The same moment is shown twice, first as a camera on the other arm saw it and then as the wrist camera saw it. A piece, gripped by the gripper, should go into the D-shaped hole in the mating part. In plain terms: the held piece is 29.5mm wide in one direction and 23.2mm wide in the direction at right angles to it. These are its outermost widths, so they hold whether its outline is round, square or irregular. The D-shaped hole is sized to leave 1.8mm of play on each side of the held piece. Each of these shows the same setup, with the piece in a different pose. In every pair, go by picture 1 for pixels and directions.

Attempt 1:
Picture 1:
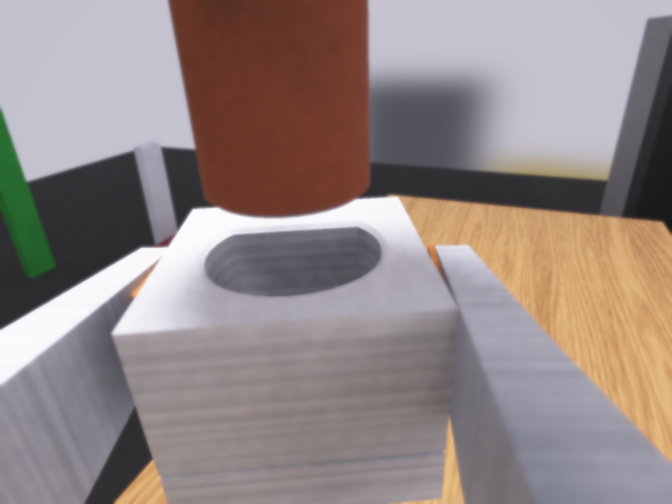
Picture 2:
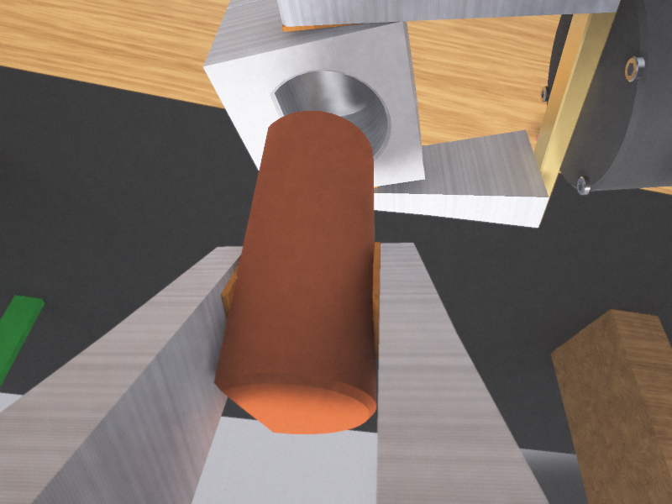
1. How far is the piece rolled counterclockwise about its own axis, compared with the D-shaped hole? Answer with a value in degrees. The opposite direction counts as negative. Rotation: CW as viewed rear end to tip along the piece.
-1

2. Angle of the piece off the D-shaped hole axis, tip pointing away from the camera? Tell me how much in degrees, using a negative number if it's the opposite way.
0
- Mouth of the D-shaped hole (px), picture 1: (293, 247)

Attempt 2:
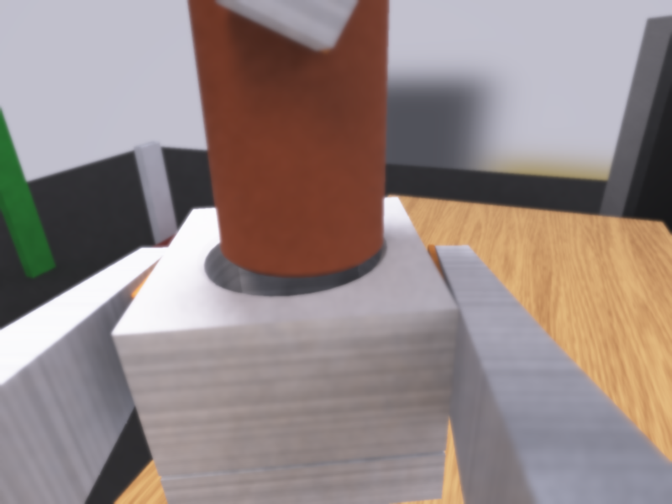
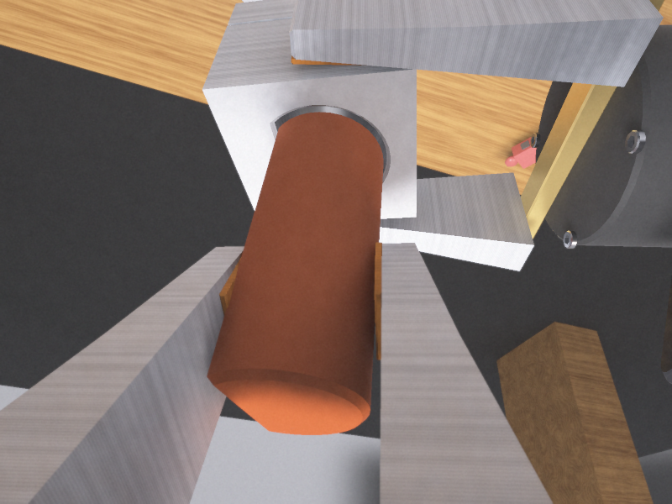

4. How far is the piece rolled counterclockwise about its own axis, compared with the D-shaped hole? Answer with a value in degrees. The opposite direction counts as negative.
+7

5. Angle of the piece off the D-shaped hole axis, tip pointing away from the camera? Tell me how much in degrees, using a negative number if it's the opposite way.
-2
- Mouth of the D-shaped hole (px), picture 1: (293, 247)

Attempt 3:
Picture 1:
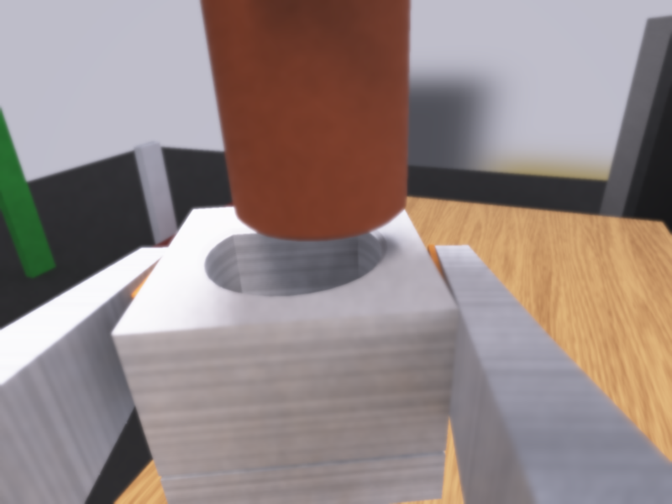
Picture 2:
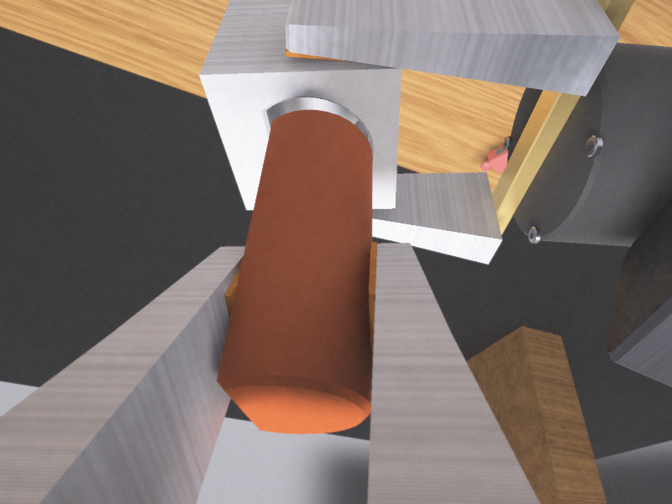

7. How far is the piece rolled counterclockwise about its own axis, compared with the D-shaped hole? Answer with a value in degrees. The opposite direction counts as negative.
+2

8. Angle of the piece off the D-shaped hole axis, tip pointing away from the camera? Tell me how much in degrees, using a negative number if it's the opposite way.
0
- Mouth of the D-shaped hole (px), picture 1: (293, 247)
